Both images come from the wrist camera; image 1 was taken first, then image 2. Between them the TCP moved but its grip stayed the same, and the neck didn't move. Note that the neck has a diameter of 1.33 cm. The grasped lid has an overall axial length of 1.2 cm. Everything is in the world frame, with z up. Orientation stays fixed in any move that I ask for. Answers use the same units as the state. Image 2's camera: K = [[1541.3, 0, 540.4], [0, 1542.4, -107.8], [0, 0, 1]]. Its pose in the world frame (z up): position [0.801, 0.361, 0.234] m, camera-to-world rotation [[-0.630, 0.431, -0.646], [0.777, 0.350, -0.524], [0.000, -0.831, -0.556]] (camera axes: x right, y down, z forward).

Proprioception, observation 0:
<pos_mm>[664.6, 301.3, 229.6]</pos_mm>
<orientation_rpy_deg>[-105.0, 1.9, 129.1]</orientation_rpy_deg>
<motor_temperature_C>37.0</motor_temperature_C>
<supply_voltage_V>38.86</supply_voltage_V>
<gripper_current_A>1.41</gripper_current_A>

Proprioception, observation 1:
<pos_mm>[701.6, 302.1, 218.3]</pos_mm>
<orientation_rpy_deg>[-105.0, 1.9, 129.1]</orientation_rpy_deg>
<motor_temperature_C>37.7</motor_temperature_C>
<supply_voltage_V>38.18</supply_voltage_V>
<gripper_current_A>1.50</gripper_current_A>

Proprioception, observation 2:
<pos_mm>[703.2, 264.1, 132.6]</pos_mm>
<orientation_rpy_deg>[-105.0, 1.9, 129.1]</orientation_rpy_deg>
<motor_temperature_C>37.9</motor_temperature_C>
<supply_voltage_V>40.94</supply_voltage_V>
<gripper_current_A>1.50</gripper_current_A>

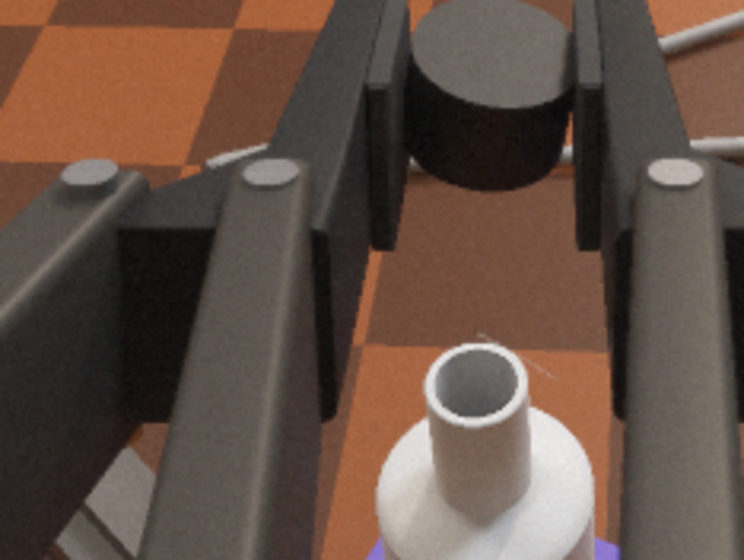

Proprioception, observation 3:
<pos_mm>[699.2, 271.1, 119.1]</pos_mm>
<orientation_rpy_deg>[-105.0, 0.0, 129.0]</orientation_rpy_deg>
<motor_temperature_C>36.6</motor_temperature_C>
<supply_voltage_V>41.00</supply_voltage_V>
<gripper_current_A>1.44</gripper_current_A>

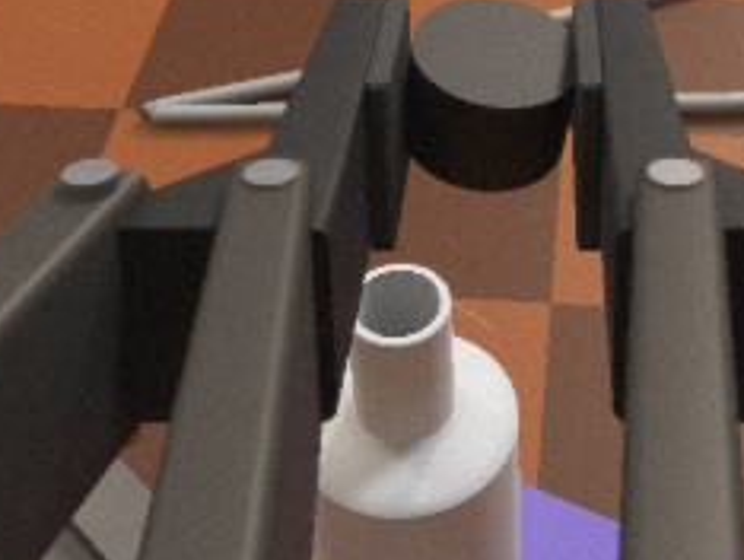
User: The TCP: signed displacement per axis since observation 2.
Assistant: [-4.0, 7.0, -13.5]

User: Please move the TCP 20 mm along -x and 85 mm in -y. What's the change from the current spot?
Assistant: [-20.0, -85.0, 0.0]

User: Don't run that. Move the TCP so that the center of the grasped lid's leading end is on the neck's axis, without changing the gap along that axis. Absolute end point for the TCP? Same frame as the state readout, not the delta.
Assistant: [703.1, 259.6, 119.1]
